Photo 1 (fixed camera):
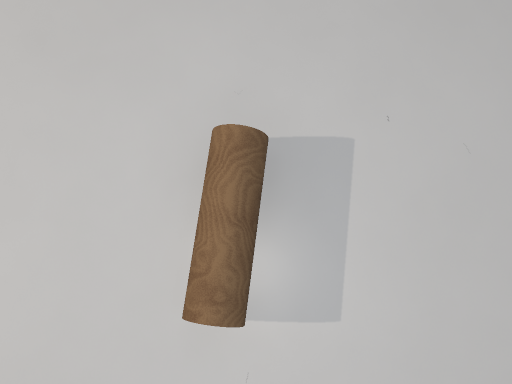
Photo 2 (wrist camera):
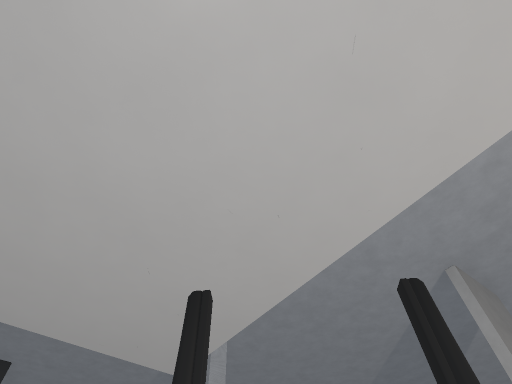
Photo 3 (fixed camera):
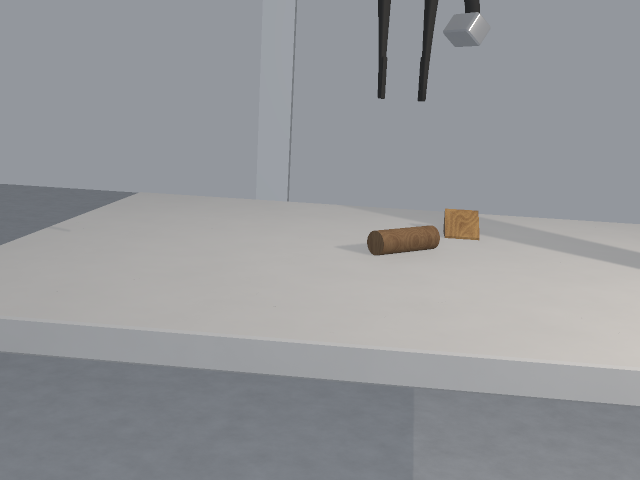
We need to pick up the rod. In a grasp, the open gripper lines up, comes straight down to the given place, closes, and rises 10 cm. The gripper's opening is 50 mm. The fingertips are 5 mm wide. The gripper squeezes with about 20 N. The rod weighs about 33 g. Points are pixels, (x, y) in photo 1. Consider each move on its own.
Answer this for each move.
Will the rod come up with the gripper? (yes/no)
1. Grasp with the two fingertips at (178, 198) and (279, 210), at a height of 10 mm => yes
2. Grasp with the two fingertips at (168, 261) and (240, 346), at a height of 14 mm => no
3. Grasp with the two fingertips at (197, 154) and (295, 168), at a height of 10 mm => yes
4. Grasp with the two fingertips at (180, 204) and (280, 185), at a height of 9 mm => yes
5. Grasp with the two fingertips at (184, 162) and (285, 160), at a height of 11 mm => yes
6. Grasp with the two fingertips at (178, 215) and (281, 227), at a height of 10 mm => yes
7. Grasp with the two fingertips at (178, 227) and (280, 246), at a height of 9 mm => yes
